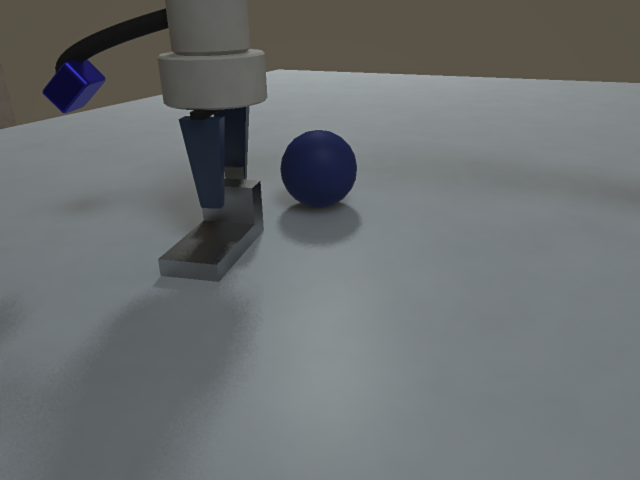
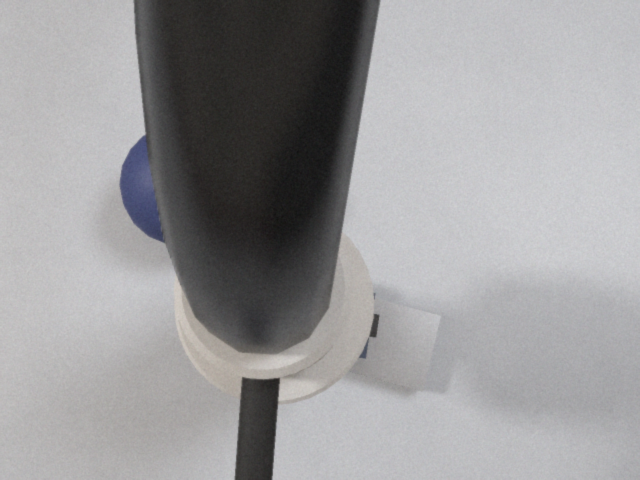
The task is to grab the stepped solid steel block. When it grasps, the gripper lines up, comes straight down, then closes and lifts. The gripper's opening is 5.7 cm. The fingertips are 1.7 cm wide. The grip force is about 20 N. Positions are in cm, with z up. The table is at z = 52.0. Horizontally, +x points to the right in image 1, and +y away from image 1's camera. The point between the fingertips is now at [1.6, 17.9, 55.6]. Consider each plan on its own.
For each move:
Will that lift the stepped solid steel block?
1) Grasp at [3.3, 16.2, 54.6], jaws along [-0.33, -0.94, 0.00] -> Yes.
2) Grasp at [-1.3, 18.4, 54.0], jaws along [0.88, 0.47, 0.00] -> No.
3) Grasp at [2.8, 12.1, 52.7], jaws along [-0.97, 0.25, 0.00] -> No.
